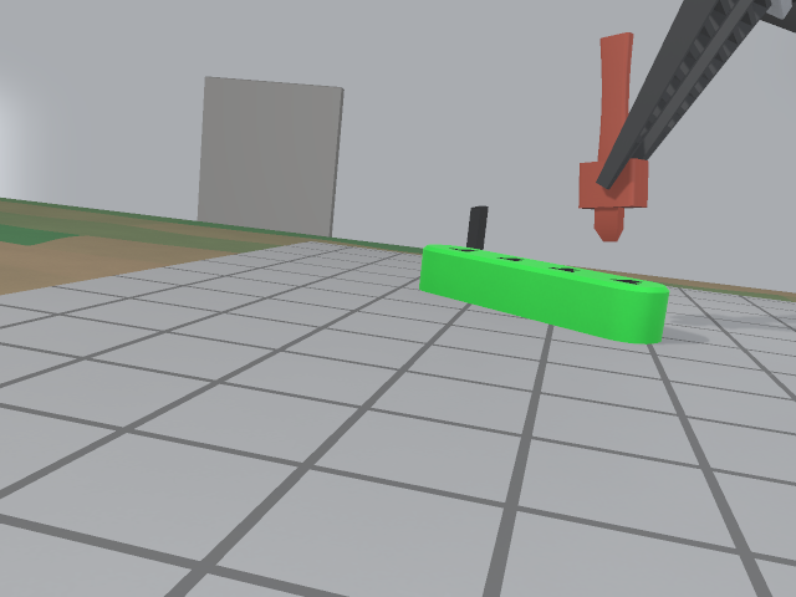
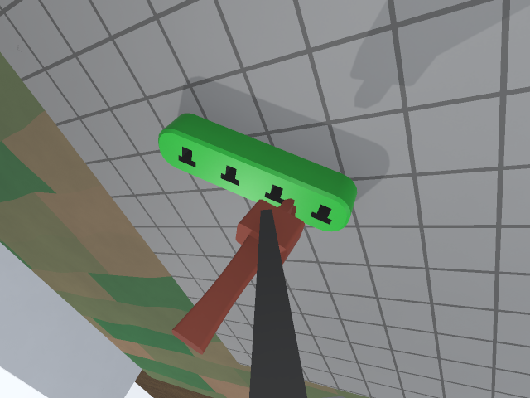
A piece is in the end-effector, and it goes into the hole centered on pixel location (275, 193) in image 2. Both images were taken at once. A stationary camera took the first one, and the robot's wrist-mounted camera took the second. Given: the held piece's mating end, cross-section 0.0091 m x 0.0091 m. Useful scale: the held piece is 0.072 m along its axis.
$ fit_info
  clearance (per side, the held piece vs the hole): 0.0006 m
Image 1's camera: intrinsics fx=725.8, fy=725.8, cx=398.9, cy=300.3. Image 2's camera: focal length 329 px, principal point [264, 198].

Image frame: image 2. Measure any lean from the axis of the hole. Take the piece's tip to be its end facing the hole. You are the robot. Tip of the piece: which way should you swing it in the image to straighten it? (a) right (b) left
b
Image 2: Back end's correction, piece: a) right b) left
a
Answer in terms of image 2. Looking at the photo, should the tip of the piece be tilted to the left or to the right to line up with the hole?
To the left.
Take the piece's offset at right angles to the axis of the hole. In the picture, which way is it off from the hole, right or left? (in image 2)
right
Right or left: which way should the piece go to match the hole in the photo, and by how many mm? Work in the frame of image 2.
Left, 8.6 mm
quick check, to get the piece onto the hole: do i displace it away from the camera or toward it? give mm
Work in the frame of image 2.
away from the camera, 11.6 mm
